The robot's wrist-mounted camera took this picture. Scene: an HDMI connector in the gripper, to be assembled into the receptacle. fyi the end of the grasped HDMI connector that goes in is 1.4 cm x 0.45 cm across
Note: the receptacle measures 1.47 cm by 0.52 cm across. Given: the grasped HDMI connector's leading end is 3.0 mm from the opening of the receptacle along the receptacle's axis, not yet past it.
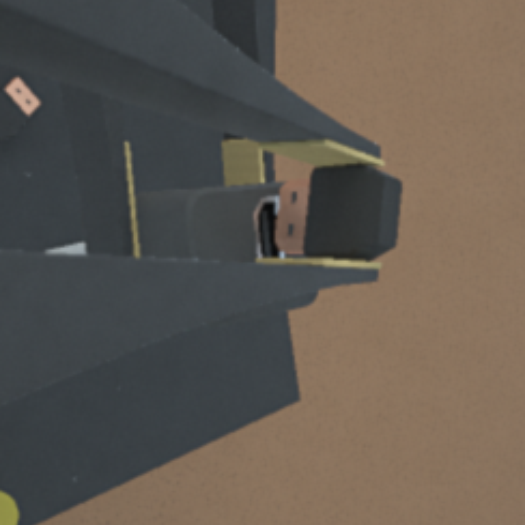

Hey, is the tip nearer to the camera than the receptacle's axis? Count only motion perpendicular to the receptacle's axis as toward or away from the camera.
no
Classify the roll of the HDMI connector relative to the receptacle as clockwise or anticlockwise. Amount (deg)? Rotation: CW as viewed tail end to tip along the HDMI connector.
clockwise, 16°
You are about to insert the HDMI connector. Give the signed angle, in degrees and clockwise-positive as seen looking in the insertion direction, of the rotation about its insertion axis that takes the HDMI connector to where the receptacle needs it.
-16°
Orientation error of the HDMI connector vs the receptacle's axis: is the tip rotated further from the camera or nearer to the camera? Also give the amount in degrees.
0°
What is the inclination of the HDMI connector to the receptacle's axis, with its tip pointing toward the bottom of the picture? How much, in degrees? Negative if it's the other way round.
0
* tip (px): [285, 216]
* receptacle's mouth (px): [269, 239]
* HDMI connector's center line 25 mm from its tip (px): [385, 212]
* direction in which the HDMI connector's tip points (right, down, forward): [-0.76, -0.03, 0.65]
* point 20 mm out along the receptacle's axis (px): [345, 238]
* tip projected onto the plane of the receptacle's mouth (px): [274, 216]
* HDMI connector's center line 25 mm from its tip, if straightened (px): [385, 212]
